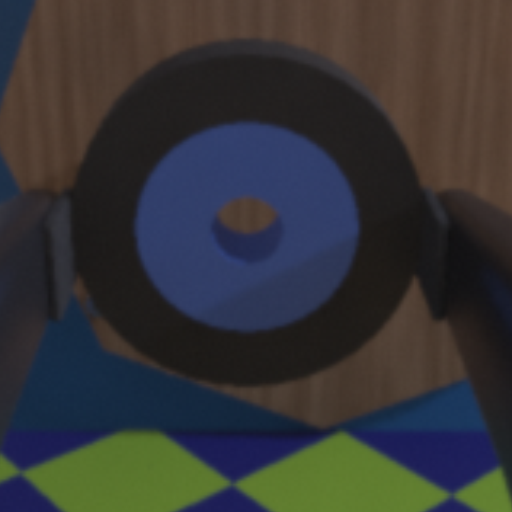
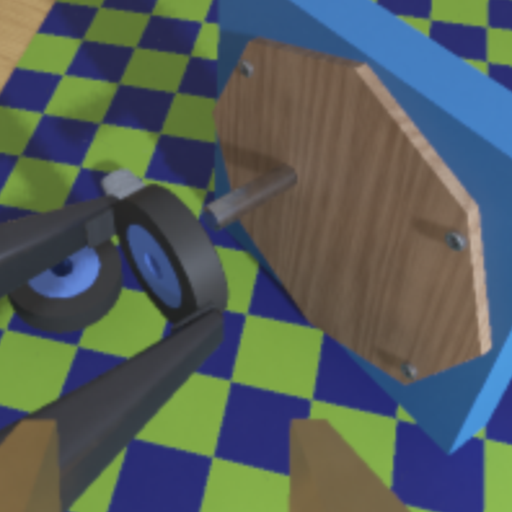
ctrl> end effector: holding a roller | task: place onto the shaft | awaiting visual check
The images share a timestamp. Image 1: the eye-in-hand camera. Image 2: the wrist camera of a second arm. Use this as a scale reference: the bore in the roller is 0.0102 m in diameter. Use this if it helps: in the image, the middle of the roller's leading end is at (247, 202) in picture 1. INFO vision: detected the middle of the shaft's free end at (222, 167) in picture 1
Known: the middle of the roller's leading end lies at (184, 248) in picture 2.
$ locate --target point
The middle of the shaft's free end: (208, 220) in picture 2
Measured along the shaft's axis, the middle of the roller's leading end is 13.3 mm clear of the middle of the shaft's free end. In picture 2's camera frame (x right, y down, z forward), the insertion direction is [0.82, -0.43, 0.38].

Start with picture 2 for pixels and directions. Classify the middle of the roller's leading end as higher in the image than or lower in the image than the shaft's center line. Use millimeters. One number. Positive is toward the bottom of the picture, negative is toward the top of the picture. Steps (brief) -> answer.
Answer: Leading end at (184, 248), shaft at (208, 220)
Gap along the axis ≈ 13.3 mm
Pushed straight on, it lands at (215, 230)
Its miss has a component of 12.2 px toward the bottom of the picture
Scale that way ≈ 2.89 px/mm
Offset = 12.2 / 2.89 = 4.2 mm
So: 4.2
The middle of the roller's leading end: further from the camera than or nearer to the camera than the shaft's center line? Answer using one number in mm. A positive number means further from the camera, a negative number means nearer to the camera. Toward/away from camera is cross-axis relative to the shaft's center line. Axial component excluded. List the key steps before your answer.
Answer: Picture 2: leading end at (184, 248), shaft at (208, 220)
Picture 1: leading end at (247, 202), shaft at (222, 167)
Let g be the gap along the axis, d the offset away from picture 2's camera, and s the offset downward in picture 2
s ≈ 4.2 mm
In picture 2 it looks 11.9 mm out along the axis: 0.92 g + 0.39 d = 11.9
In picture 1 it looks 5.0 mm out along the axis: 0.3 g + 0.84 d + 0.45 s = 5.0
Solving: g = 13.4 mm, d = -1.1 mm
So: -1.1
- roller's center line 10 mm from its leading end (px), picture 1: (247, 224)
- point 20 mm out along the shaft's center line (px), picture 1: (219, 207)
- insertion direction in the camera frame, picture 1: [0.00, -0.37, 0.93]
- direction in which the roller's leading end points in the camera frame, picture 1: [0.00, -0.37, 0.93]
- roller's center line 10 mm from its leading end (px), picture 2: (160, 262)
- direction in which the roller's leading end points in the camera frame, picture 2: [0.82, -0.43, 0.38]
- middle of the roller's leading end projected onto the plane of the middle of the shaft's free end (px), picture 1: (247, 175)
